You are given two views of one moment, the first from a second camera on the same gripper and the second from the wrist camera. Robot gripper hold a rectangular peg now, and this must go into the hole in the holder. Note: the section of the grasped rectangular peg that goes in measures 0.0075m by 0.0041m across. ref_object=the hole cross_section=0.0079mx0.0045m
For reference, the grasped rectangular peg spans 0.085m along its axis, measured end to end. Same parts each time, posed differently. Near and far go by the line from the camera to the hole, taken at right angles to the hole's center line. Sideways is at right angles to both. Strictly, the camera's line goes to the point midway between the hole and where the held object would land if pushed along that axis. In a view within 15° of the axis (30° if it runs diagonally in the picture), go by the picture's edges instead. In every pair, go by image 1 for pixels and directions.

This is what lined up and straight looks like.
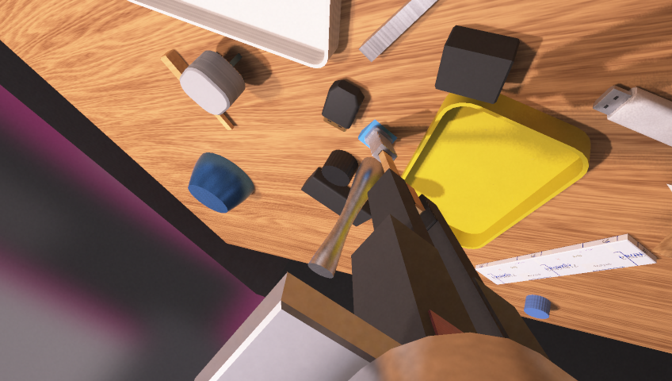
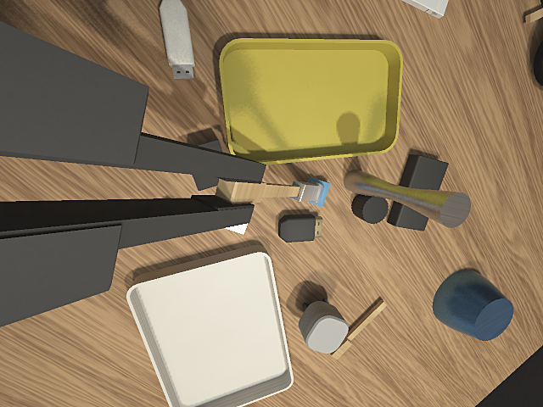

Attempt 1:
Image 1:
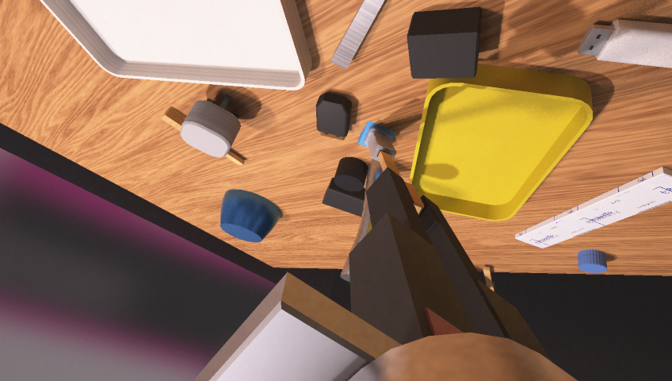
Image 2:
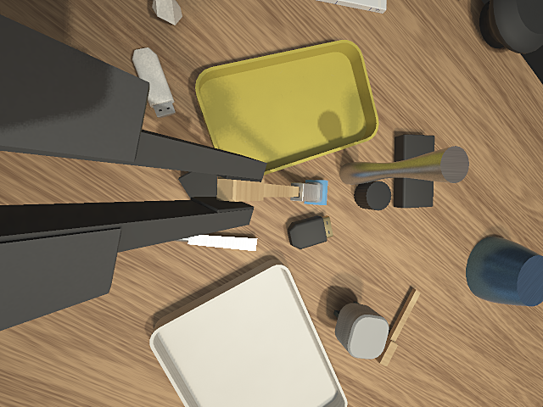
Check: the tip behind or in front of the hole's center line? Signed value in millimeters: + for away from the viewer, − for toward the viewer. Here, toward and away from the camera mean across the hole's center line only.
0.1

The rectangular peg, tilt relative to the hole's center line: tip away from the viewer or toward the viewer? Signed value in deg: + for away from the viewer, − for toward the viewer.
0

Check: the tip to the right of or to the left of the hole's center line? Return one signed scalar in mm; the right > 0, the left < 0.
0.1

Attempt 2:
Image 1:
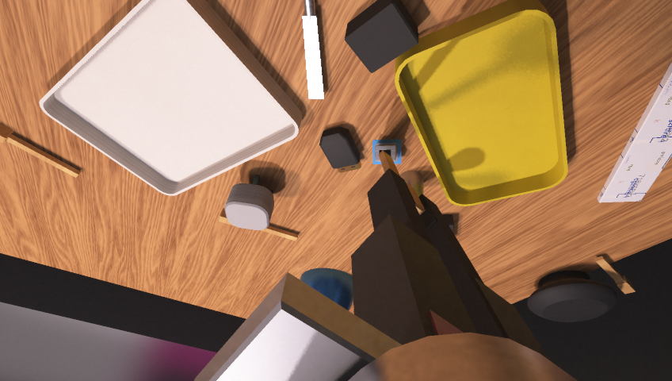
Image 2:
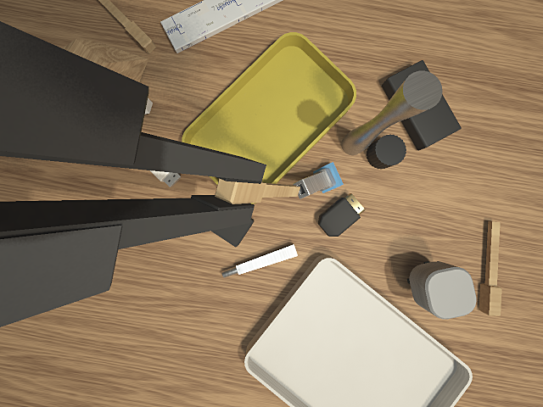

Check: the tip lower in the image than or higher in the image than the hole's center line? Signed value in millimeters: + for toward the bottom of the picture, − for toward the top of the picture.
1.5

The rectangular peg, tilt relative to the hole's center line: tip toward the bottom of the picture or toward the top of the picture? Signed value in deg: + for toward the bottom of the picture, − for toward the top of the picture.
-15

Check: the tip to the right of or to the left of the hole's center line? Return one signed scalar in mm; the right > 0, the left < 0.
0.1
